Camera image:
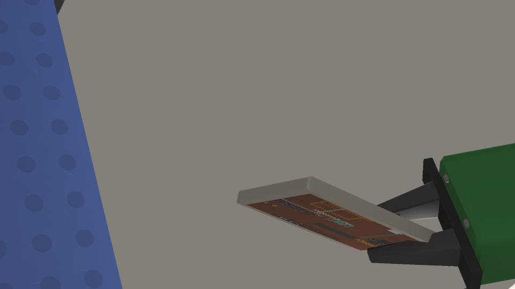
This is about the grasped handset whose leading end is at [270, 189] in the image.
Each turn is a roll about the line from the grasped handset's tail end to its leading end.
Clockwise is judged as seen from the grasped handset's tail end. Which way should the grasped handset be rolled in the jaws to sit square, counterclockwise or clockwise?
clockwise

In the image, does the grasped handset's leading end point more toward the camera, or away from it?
toward

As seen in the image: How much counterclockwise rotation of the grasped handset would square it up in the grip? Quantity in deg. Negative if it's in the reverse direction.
31.5

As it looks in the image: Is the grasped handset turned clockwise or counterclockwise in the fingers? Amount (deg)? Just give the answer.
clockwise, 31.5 deg

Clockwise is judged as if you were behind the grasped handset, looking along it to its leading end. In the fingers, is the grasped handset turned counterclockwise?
yes
